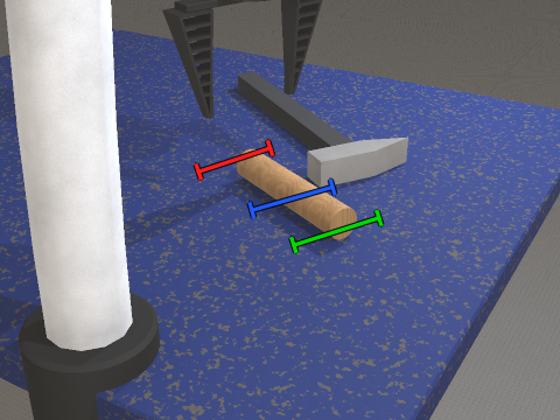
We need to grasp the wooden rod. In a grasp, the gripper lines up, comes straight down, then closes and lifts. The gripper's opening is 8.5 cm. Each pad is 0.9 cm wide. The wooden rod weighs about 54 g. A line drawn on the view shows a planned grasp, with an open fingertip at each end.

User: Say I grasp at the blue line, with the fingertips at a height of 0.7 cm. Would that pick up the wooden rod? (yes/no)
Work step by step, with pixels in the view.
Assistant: Open fingertips: [251, 210] and [332, 187]
Way in: clear.
The fingers overlap it by 2.1 cm from their tips.
Width at the pads: 2.8 cm
Once gripped, the pads press on it head-on.
Weight: about 54 g
Center of mass: [292, 191], 0.1 cm horizontally from the middle of where it's gripped
The pads can hold that.
Answer: yes
